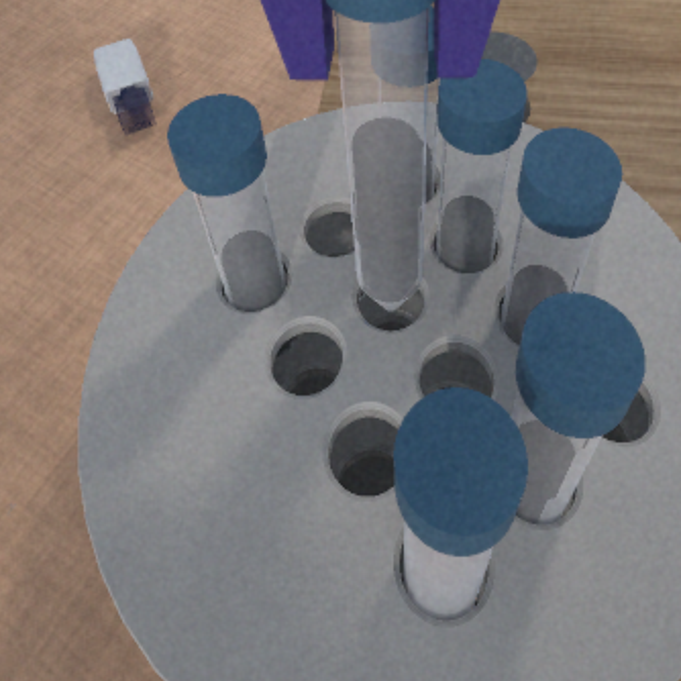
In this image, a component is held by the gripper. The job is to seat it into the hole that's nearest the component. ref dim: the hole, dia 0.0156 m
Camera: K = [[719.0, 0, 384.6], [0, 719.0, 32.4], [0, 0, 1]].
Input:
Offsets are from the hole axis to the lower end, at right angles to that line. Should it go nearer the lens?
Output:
No
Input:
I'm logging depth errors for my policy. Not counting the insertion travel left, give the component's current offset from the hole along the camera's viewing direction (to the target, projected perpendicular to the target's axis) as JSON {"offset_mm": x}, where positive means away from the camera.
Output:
{"offset_mm": -3.3}
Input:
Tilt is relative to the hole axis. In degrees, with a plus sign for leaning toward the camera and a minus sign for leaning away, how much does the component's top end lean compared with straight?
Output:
-3°
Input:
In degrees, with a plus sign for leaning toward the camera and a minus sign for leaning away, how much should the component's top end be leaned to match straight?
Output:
+3°
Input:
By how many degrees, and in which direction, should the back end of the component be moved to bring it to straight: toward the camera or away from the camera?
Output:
3°, toward the camera
